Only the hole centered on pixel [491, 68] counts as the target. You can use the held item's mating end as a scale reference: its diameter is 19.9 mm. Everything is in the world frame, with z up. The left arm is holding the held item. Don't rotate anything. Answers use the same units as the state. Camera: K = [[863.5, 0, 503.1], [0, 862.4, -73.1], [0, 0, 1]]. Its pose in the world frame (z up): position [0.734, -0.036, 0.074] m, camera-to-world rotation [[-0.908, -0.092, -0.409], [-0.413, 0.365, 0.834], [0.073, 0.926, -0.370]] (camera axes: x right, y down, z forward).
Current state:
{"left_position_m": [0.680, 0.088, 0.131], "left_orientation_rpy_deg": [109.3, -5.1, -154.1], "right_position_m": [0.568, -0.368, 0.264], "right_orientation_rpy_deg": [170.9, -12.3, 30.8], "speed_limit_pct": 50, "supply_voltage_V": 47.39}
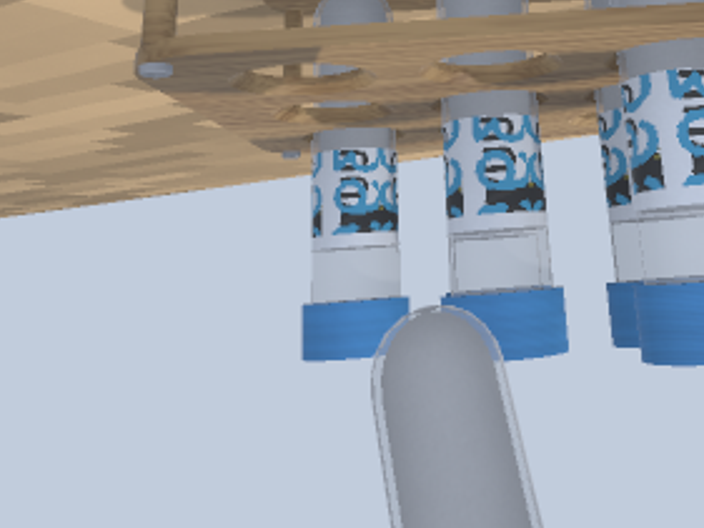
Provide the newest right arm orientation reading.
[170.9, -12.3, 30.8]
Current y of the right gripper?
-0.368 m
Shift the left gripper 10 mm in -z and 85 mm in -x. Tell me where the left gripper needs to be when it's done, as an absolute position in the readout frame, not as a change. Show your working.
Now at [0.680, 0.088, 0.131]
Move by [-0.085, 0.000, -0.010]
x: 0.680 - 0.085 = 0.595
y: 0.088 + 0.000 = 0.088
z: 0.131 - 0.010 = 0.121
Final answer: [0.595, 0.088, 0.121]
